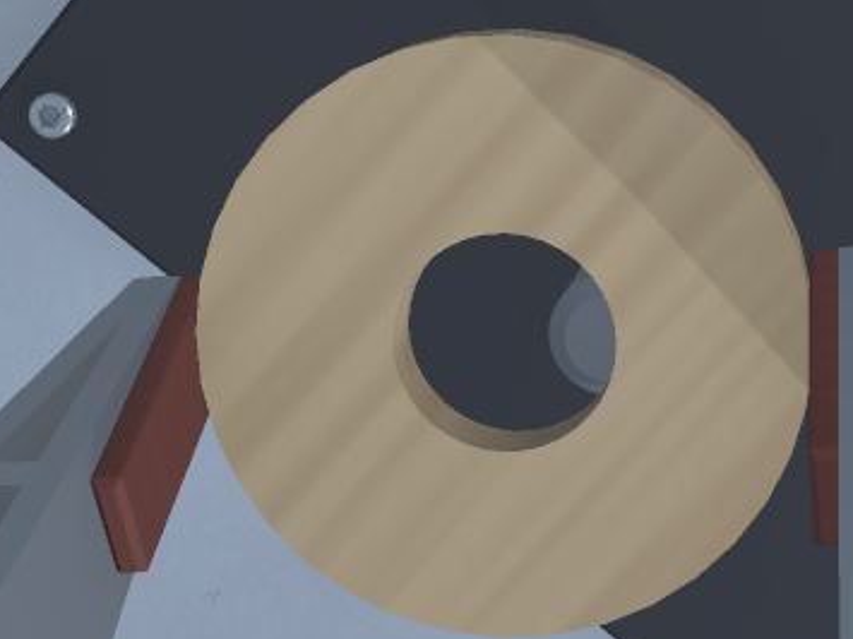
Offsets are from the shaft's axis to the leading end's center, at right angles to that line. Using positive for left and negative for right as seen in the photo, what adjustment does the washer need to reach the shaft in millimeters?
-5.3 mm
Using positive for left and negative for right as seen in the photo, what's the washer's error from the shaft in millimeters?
+5.3 mm
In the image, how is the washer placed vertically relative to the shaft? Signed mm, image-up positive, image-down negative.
+2.2 mm
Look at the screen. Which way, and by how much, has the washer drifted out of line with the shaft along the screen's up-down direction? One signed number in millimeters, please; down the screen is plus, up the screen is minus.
-2.2 mm
